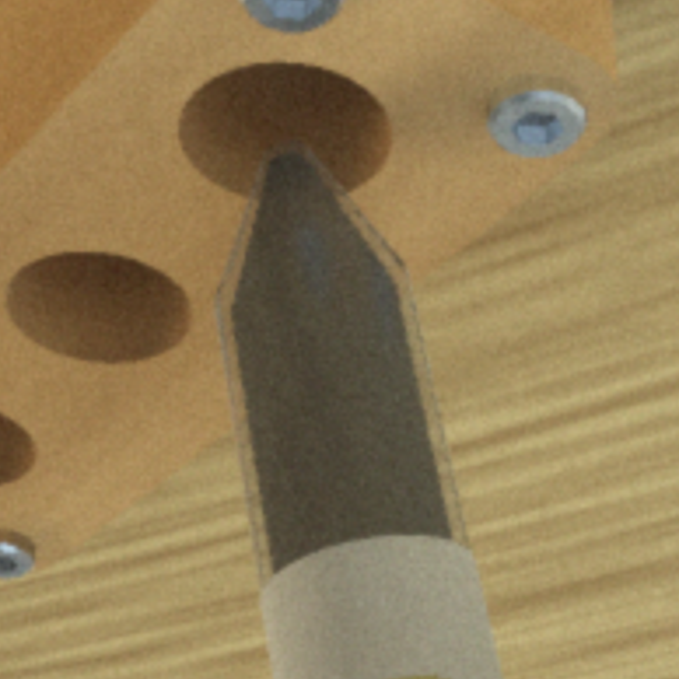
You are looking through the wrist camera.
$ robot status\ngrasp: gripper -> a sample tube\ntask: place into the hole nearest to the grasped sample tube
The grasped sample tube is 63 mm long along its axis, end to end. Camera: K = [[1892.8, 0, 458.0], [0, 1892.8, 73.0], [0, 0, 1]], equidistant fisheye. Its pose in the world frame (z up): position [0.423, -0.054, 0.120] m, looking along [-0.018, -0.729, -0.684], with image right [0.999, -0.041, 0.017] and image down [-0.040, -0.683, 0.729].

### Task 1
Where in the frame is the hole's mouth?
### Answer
[285, 135]

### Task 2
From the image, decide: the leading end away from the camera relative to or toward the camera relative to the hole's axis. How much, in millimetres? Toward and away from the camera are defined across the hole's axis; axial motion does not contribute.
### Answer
0.4 mm away

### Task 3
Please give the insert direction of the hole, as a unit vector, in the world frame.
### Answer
[0.00, 0.00, -1.00]

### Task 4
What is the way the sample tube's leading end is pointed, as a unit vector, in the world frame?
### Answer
[-0.18, 0.07, -0.98]

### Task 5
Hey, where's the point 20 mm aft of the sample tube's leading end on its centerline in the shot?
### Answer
[336, 419]

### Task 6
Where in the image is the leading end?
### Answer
[286, 155]

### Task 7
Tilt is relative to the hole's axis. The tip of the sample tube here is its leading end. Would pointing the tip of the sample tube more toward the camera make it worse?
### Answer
Yes

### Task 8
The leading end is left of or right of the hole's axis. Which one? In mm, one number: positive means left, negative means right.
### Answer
-0.1

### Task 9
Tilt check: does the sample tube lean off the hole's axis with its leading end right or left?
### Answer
left

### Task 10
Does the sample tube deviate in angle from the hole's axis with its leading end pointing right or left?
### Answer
left

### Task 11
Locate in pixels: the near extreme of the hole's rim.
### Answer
[289, 62]

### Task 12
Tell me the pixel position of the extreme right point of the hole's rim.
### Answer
[392, 142]

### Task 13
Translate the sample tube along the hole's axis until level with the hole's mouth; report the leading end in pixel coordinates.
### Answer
[287, 140]
